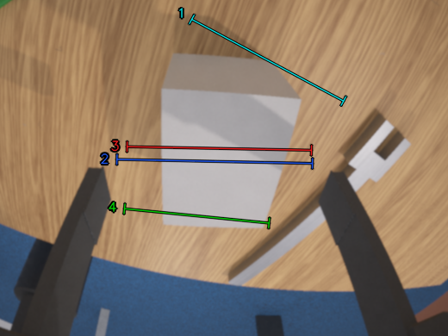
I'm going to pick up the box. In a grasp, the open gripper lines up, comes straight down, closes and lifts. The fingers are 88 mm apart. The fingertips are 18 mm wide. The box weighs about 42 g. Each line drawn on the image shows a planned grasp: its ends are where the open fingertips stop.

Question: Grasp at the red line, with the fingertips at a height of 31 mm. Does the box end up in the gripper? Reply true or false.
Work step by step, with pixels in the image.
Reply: Open fingertips: [127, 146] and [311, 150]
Way in: clear.
The fingers overlap it by 16 mm from their tips.
Width at the pads: 50 mm
Once gripped, the pads press on it head-on.
Weight: about 42 g
Center of mass: [219, 141], 1 mm horizontally from the middle of where it's gripped
The pads can hold that.
Answer: true
